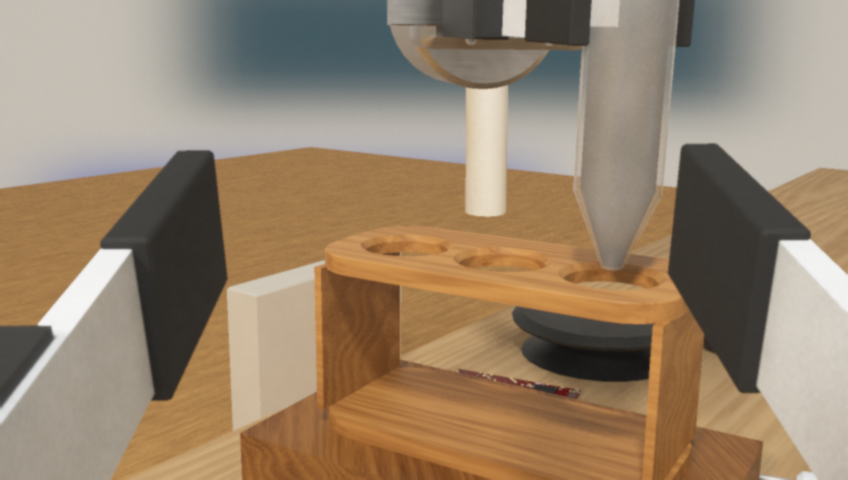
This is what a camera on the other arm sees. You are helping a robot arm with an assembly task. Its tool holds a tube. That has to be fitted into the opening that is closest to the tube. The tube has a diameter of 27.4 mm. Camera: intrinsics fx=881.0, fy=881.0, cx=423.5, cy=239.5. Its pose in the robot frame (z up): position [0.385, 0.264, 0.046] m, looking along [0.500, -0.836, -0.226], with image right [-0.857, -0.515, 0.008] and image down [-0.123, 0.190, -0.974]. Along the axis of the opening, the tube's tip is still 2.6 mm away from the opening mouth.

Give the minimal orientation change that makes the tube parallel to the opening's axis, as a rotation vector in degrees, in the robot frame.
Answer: [1, 1, 0]
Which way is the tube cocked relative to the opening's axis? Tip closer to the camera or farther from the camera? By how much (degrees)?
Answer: farther, 1°
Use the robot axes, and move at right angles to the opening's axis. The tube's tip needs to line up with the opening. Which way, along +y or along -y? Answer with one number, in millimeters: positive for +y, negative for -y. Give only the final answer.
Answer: +0.1
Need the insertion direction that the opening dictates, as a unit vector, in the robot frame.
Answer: [0.00, 0.00, -1.00]
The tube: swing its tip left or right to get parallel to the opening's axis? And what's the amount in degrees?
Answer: right, 1°
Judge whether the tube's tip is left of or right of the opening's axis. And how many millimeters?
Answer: 0.0 mm
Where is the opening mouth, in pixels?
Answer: [611, 275]
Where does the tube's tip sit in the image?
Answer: [611, 267]
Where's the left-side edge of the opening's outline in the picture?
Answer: [564, 272]
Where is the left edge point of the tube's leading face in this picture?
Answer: [600, 266]
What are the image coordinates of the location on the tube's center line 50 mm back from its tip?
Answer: [623, 111]
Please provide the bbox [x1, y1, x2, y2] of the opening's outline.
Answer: [564, 263, 659, 288]
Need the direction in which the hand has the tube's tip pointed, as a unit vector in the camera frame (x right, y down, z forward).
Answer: [-0.02, 0.97, 0.25]
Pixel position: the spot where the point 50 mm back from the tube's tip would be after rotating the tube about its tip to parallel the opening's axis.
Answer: [620, 110]
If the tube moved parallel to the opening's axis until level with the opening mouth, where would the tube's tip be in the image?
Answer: [611, 275]
